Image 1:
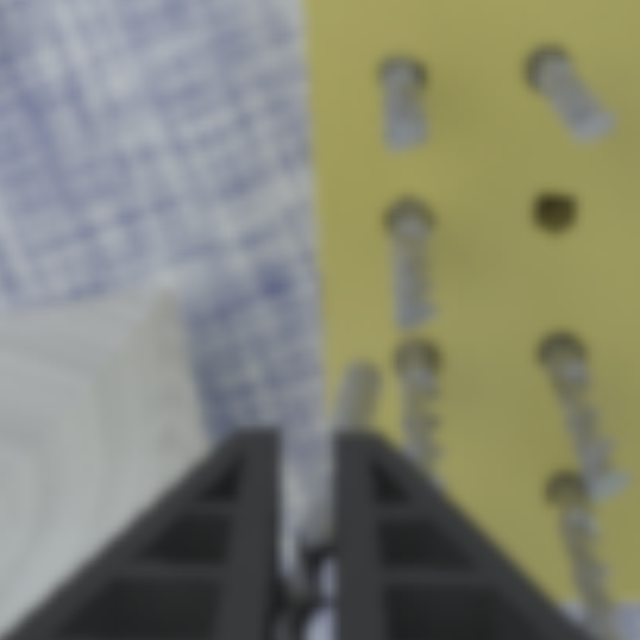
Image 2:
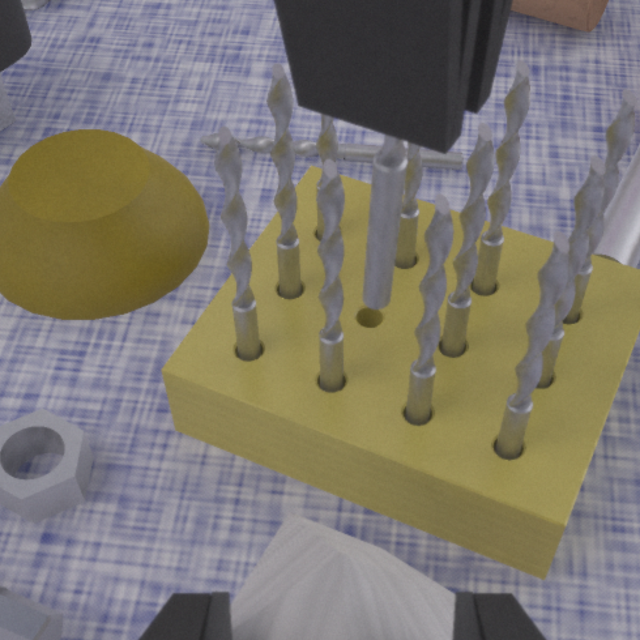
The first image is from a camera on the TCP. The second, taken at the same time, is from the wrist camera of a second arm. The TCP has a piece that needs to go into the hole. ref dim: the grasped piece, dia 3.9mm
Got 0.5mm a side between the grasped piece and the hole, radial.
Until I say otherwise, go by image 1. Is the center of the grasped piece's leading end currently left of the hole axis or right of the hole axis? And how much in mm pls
20.1 mm left

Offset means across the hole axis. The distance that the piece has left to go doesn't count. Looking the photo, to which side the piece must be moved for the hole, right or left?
Right

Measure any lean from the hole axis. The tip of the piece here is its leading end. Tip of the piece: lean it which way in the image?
Left

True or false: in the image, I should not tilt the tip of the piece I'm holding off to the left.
False

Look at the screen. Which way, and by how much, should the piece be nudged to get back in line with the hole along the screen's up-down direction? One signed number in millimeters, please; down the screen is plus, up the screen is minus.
-10.9 mm

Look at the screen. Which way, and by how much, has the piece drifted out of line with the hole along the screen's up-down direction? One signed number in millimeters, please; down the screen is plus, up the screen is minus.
+10.9 mm

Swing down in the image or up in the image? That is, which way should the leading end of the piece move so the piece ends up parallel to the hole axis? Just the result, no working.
down
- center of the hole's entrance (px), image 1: (555, 213)
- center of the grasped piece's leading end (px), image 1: (362, 378)
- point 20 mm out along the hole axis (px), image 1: (573, 250)
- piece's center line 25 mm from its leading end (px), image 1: (336, 478)
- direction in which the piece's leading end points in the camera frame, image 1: [0.19, -0.20, 0.96]
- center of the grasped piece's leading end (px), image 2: (376, 299)
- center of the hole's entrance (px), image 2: (369, 316)
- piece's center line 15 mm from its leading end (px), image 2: (383, 227)
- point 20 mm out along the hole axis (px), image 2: (373, 232)
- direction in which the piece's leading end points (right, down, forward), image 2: [-0.03, 0.50, 0.87]
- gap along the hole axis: 29.5 mm
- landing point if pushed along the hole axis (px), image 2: (370, 422)
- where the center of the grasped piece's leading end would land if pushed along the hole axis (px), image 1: (365, 307)
